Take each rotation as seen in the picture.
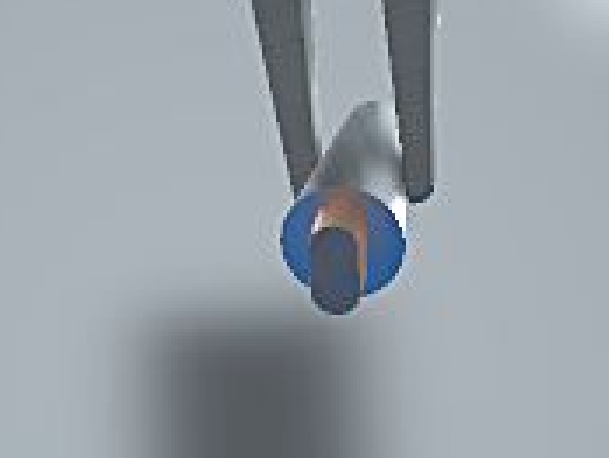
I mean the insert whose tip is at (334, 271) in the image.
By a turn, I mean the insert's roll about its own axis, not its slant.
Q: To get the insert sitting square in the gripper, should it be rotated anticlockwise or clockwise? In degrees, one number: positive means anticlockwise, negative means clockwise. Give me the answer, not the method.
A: 17
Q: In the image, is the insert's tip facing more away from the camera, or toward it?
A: Toward
